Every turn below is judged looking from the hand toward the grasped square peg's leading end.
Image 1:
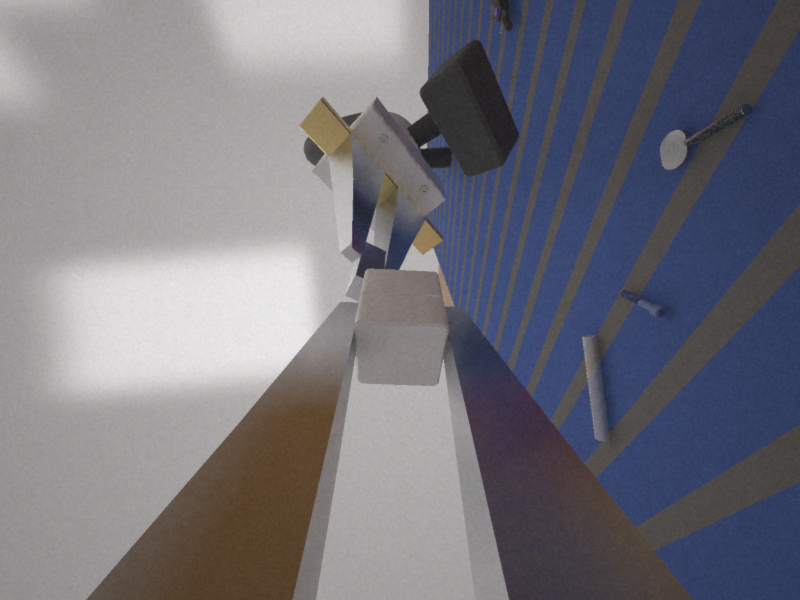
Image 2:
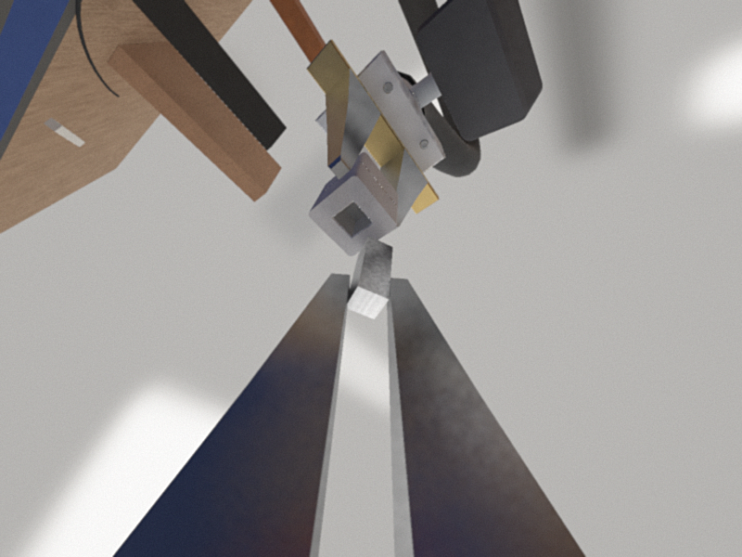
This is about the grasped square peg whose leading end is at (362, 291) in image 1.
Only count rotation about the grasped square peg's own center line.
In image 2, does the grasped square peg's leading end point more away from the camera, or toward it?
away
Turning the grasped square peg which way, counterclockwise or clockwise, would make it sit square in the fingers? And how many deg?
20° counterclockwise
